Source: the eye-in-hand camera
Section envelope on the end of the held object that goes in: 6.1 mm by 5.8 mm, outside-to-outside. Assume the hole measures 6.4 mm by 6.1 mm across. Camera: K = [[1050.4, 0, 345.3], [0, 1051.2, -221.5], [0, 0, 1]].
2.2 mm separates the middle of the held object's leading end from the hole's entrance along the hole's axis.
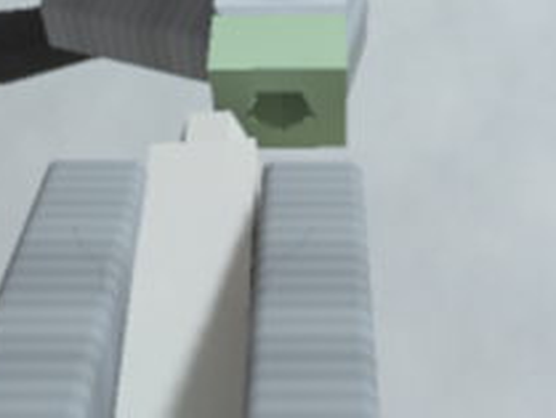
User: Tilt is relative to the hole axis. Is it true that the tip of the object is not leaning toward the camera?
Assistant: Yes
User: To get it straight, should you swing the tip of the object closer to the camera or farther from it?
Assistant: closer
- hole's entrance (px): [280, 110]
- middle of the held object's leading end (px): [212, 129]
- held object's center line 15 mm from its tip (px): [200, 289]
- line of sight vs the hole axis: 56°
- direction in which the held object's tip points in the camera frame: [-0.04, -0.58, 0.82]
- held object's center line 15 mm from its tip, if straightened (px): [196, 294]
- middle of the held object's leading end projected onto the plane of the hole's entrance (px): [214, 107]
